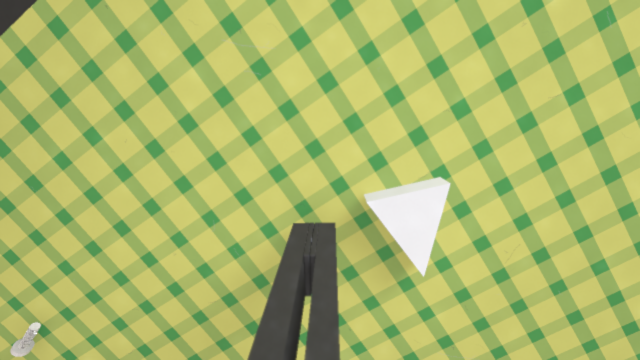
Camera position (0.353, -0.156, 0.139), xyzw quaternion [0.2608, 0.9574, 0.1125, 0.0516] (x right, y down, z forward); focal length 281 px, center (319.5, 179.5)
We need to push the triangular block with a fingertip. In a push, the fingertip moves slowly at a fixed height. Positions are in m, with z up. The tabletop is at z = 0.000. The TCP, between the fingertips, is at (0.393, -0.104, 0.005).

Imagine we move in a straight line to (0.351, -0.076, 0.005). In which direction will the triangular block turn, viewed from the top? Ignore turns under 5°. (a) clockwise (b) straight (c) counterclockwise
c

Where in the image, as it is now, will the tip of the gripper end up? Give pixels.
(412, 246)

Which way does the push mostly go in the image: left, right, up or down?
right

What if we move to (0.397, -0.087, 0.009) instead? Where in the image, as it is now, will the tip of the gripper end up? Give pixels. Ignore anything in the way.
(325, 273)

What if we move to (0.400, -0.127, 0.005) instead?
(280, 209)

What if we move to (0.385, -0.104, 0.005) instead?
(328, 232)

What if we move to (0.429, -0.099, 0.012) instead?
(260, 285)
